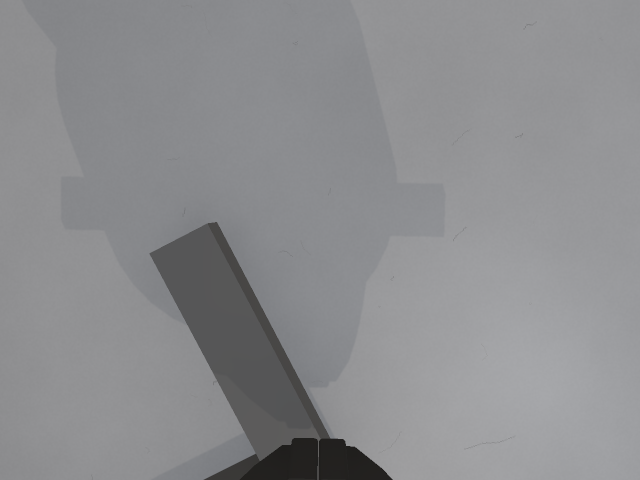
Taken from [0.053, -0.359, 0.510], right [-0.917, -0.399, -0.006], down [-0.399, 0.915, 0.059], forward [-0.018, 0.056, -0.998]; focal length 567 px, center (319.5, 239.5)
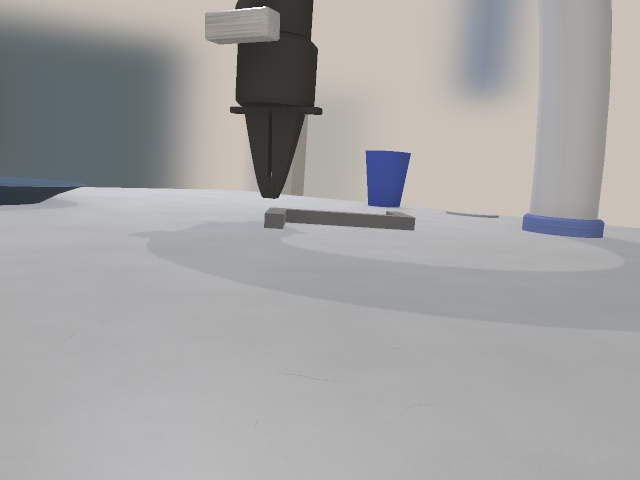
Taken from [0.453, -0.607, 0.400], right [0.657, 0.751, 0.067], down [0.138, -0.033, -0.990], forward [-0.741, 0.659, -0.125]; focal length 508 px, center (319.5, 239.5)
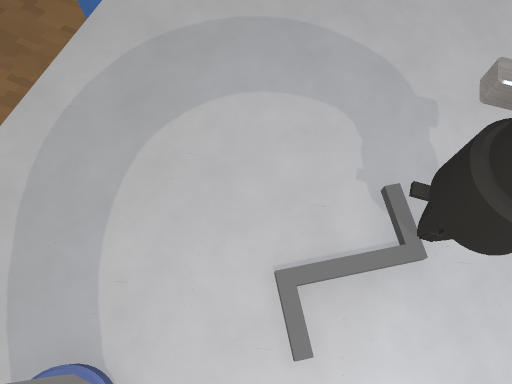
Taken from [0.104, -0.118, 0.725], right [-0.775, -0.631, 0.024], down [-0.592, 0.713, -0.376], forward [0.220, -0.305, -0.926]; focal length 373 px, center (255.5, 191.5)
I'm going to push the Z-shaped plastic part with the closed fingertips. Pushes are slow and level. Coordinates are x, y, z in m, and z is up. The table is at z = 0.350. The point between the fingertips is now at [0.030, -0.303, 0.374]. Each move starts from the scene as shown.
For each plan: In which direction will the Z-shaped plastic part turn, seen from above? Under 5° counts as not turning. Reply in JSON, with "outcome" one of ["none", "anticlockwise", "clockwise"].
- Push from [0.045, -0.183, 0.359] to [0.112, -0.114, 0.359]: {"outcome": "clockwise"}
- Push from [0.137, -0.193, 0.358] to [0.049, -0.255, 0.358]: {"outcome": "none"}
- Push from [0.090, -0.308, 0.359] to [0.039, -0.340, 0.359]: {"outcome": "clockwise"}
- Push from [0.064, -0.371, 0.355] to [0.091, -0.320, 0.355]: {"outcome": "anticlockwise"}
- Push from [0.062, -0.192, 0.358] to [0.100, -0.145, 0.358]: {"outcome": "clockwise"}
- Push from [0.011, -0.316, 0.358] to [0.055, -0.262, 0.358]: {"outcome": "none"}
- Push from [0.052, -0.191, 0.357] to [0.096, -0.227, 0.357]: {"outcome": "clockwise"}
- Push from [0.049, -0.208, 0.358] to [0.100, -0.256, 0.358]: {"outcome": "clockwise"}
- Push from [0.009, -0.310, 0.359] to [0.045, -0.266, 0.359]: {"outcome": "none"}
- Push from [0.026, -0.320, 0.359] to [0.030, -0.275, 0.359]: {"outcome": "clockwise"}
